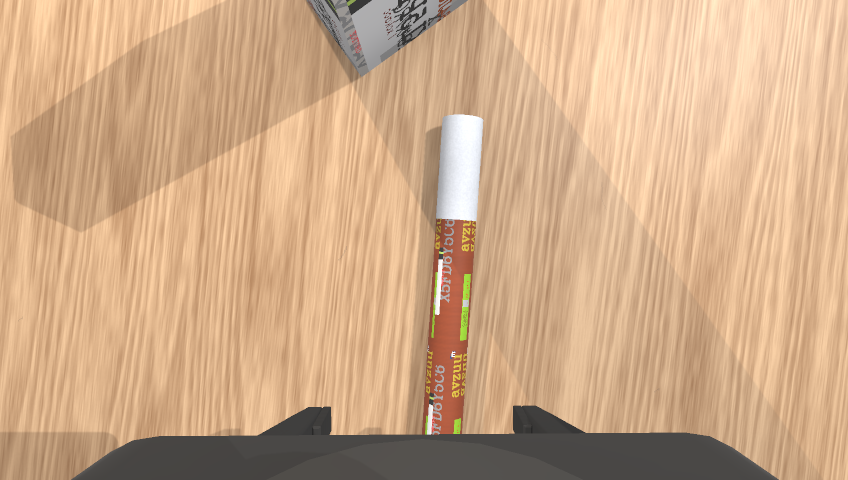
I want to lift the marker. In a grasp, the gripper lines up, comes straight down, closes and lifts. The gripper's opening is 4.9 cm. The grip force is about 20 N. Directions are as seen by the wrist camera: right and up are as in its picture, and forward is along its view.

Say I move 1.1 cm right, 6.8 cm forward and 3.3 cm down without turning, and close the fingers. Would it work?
Yes
